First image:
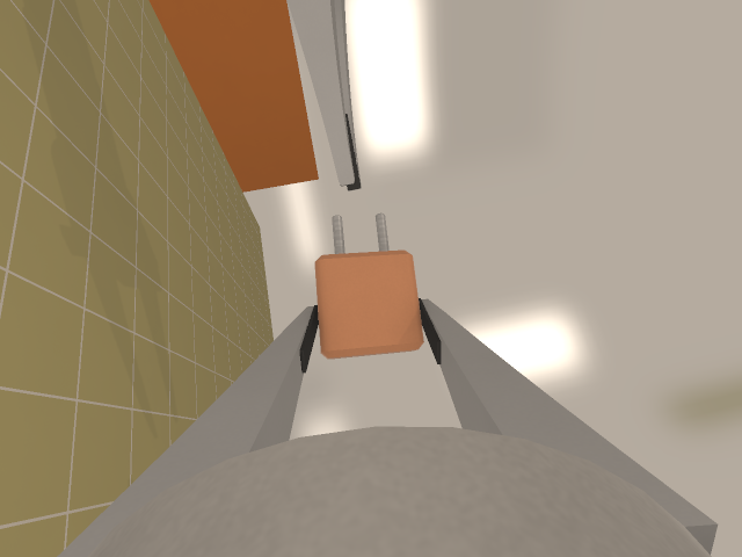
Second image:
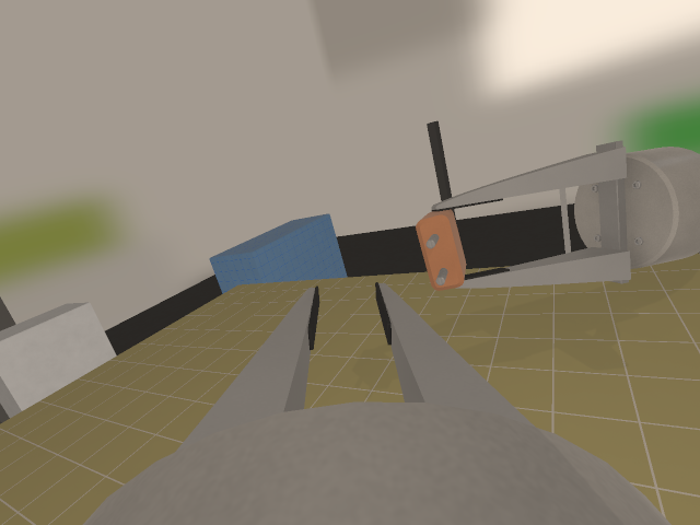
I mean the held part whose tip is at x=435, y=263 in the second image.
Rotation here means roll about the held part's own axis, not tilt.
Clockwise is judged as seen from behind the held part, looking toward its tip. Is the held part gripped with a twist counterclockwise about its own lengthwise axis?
No
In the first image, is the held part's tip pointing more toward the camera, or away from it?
Away
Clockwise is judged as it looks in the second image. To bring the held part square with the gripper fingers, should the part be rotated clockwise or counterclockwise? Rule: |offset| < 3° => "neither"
Clockwise
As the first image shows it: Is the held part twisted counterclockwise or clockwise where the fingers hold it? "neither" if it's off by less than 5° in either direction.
Clockwise
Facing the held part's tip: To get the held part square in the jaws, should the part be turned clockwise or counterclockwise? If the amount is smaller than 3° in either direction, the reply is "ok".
Clockwise
